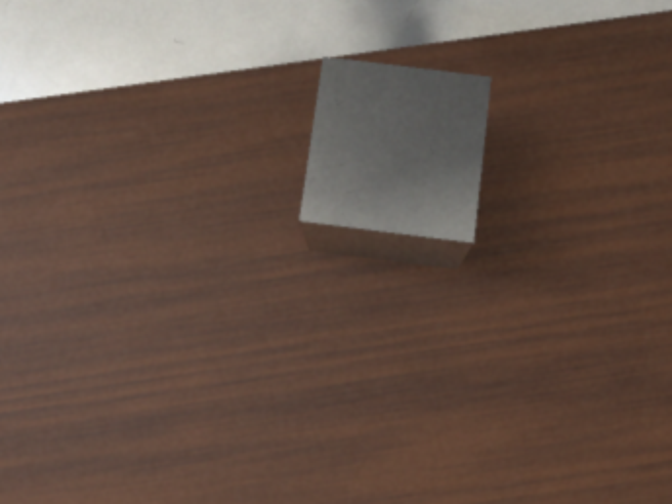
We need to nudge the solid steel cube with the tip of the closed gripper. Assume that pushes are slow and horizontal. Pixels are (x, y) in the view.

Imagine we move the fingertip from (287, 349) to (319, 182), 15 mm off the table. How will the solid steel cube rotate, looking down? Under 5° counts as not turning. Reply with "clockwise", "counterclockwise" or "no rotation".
clockwise
